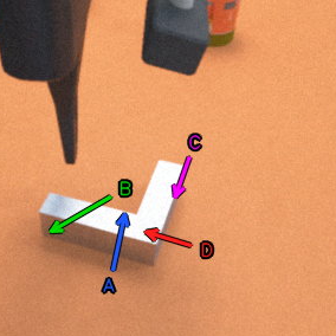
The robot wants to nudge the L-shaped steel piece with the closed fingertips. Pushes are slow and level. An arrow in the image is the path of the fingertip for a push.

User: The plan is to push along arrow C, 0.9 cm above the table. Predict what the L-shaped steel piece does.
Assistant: It slides, and turns clockwise by about 10° (seen from above).
